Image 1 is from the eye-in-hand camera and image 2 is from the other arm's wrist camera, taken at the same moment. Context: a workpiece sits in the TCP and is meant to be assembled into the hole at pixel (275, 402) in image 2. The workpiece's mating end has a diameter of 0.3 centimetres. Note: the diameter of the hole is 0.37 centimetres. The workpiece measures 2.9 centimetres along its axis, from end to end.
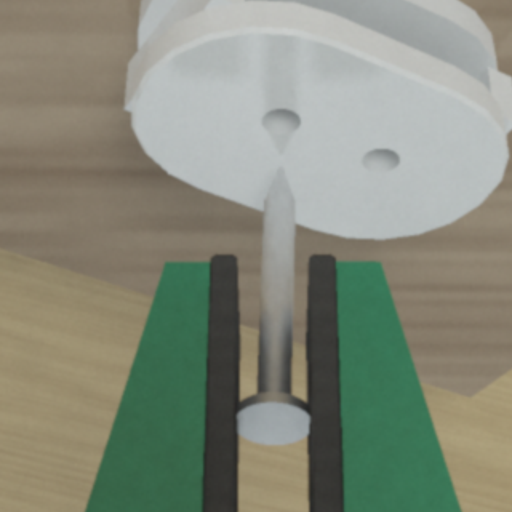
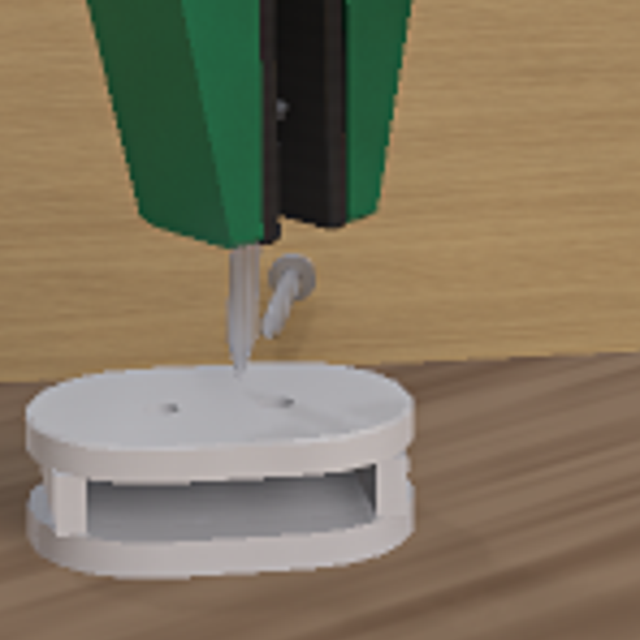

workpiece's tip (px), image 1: (280, 167)
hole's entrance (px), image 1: (281, 121)
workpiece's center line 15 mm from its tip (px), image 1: (277, 292)
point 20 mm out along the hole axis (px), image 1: (280, 302)
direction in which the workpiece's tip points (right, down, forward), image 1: [0.02, -0.72, 0.69]
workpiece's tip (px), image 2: (239, 379)
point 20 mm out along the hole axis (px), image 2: (273, 206)
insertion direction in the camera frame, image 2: [-0.02, 0.95, 0.31]
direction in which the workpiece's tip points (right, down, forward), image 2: [-0.08, 0.94, 0.34]
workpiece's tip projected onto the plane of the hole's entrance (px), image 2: (239, 389)
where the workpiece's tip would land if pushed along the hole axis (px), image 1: (280, 159)
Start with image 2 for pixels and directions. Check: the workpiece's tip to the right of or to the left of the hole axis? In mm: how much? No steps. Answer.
3.5 mm left
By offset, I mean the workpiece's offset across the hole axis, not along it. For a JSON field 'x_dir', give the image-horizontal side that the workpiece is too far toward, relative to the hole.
left
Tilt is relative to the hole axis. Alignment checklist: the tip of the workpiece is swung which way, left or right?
left
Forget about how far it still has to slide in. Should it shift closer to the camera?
Yes
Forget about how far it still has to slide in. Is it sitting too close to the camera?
No
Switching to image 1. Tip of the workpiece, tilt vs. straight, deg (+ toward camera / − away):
-3.9°
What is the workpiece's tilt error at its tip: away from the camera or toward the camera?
The tip is off by 3.9° away from the camera.
